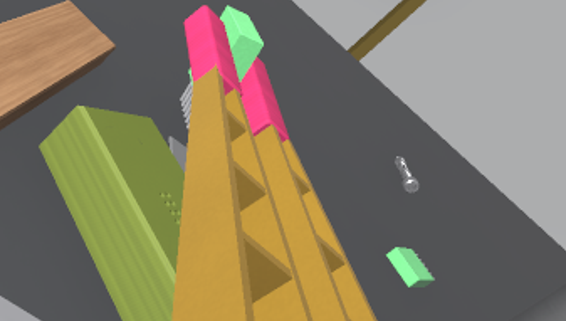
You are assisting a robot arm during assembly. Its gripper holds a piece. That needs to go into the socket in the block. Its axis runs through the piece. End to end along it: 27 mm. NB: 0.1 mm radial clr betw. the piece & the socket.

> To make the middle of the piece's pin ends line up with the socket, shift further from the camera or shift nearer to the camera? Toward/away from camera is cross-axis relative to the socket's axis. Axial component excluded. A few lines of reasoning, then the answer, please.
Tip at [189, 115], socket at [177, 217]
Gap along the axis ≈ 16.2 mm
Pushed straight in, it lands at [146, 157]
Its miss has a component of 16.7 px further from the camera
Scale that way ≈ 1.91 px/mm
Offset = 16.7 / 1.91 = 8.7 mm
So: nearer
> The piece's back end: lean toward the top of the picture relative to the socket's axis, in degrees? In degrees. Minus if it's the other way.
13
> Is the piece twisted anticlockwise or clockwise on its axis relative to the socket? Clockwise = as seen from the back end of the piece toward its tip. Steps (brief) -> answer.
Across its tip, its midline runs from [183, 112] to [195, 118]
Matched to the socket, that would run from [184, 115] to [193, 115]
So it's rolled about 34° clockwise
So: clockwise
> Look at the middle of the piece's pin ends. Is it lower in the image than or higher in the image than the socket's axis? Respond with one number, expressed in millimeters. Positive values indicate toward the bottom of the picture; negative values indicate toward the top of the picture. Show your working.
Tip at [189, 115], socket at [177, 217]
Gap along the axis ≈ 16.2 mm
Pushed straight in, it lands at [146, 157]
Its miss has a component of 65.1 px toward the top of the picture
Scale that way ≈ 4.13 px/mm
Offset = 65.1 / 4.13 = 15.8 mm
So: -15.8
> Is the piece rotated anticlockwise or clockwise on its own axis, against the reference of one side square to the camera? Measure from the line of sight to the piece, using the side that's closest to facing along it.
anticlockwise
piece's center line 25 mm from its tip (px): [240, 31]
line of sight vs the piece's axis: 66°
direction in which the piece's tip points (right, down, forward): [-0.47, 0.82, 0.34]
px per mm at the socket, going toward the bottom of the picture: 4.3
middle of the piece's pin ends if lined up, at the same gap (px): [224, 174]
